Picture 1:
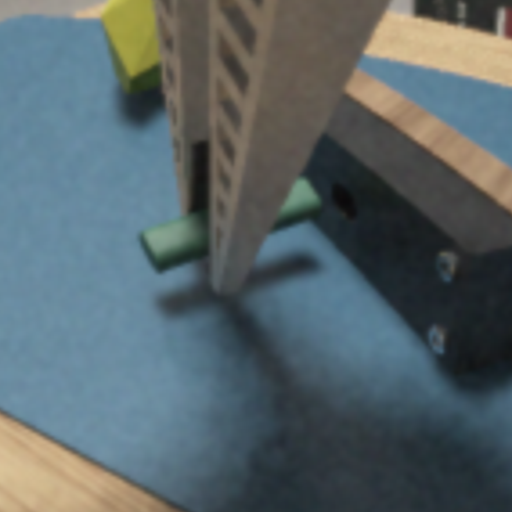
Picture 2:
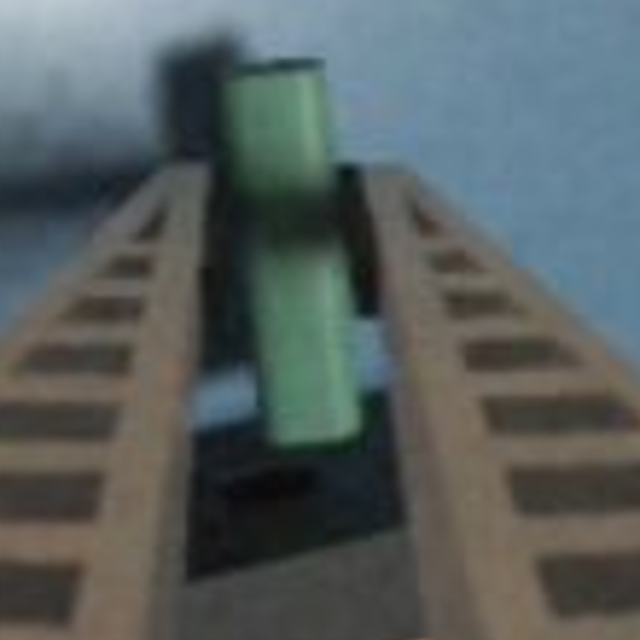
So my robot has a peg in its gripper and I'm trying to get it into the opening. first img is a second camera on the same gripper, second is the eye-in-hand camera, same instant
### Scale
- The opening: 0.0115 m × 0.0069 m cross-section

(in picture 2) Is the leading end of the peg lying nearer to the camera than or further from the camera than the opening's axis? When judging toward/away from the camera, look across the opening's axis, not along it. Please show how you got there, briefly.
Picture 2: tip at (310, 428), opening at (266, 484)
Picture 1: tip at (310, 197), opening at (343, 201)
Let g be the gap along the axis, d the offset away from picture 2's camera, and s the offset to the right in picture 2
s ≈ 4.9 mm
In picture 2 it looks 6.0 mm out along the axis: 0.84 g + 0.54 d - 0.01 s = 6.0
In picture 1 it looks -2.6 mm across the axis (down is positive): 0.57 d - 0.82 s = -2.6
Solving: g = 5.6 mm, d = 2.5 mm
Answer: further
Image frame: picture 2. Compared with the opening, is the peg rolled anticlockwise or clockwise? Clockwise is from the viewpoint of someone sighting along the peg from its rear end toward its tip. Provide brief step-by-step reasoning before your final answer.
Across its tip, its midline runs from (261, 433) to (360, 423)
Matched to the opening, that would run from (265, 442) to (355, 414)
So it's rolled about 23° clockwise
Answer: clockwise
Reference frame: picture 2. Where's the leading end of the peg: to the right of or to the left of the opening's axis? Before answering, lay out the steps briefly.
Tip at (310, 428), opening at (266, 484)
Gap along the axis ≈ 5.7 mm
Pushed straight in, it lands at (310, 472)
Its miss has a component of 44.3 px to the right
Scale that way ≈ 9.12 px/mm
Offset = 44.3 / 9.12 = 4.9 mm
Answer: right
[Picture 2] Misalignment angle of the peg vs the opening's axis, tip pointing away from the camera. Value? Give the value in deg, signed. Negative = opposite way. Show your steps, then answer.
If it were straight, the peg would be seen about 60° from end-on
It's seen about 60° from end-on
Its rear end leans 60 - 60 = 0°
Answer: 0
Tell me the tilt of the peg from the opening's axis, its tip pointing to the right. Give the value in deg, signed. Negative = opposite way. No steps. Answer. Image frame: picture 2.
6
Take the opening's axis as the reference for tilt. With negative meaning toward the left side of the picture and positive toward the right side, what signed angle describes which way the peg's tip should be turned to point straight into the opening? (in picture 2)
-6°
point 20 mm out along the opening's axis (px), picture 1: (262, 219)
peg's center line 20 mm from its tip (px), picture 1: (232, 223)
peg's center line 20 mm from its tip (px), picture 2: (291, 259)
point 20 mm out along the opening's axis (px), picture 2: (264, 319)
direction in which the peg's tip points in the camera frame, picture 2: [0.12, 0.94, 0.31]
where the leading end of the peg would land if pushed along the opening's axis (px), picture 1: (332, 192)
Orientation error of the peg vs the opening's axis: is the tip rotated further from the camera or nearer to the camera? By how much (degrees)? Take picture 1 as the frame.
3° further
